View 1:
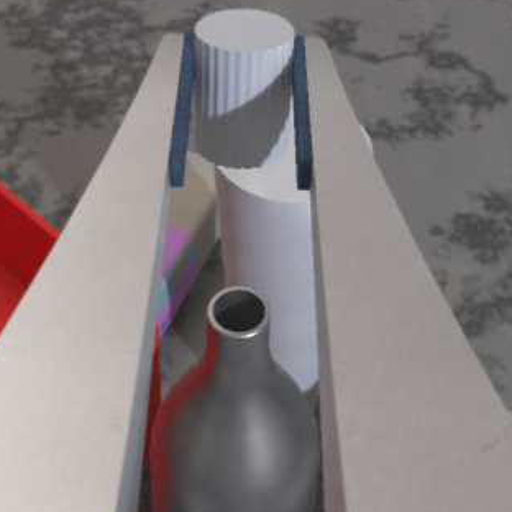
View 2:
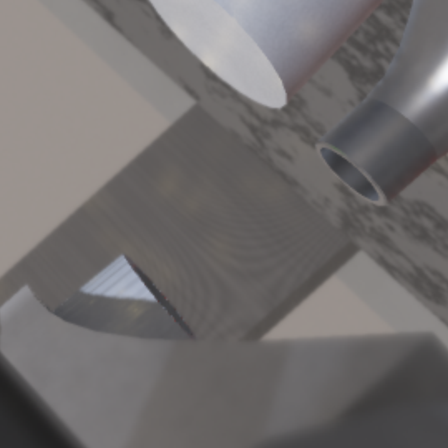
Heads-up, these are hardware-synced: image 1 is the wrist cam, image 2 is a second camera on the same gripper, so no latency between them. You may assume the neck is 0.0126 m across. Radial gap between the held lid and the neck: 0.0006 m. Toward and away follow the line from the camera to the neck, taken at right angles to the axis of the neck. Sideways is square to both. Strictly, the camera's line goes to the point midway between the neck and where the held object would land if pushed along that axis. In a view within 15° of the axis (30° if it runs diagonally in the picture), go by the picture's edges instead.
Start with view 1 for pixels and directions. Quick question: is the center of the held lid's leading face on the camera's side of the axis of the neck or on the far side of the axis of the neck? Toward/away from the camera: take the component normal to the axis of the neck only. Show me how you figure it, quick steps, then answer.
View 1: leading end at (241, 142), neck at (238, 310)
View 2: leading end at (161, 298), neck at (349, 174)
Let g be the gap along the axis, d the offset away from view 1's camera, and s the offset to the right in view 1
s ≈ -0.5 mm
In view 1 it looks 30.3 mm out along the axis: 0.65 g + 0.76 d = 30.3
In view 2 it looks 33.8 mm out along the axis: 0.97 g + 0.23 d - 0.1 s = 33.8
Solving: g = 31.8 mm, d = 12.7 mm
Final answer: far side
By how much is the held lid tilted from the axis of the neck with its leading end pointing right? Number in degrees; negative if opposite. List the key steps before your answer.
Leading end at (241, 142)
20 mm back along its center line: (243, 48)
If it were straight, that would be at (243, 56)
The difference has a component of 0.2 px right
At about 5.55 px/mm, that's 0.2 / 5.55 = 0.0 mm
Its tail end leans asin(0.0 / 20) = 0° that way
Final answer: 0
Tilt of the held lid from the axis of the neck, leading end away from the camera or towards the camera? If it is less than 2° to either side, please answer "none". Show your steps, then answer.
If it were straight, the held lid would be seen about 50° from end-on
It's seen about 58° from end-on
Its tail end leans 58 - 50 = 8° away from the camera, so its leading end points towards the camera
Final answer: towards
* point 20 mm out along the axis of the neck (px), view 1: (241, 237)
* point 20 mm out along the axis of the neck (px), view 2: (246, 265)
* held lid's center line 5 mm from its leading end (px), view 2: (137, 318)
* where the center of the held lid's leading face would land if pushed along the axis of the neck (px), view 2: (311, 165)
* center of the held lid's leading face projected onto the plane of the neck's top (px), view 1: (237, 261)
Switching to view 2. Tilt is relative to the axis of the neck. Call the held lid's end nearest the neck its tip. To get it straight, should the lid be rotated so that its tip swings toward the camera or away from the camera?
Away from the camera
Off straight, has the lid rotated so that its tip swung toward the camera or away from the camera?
Toward the camera
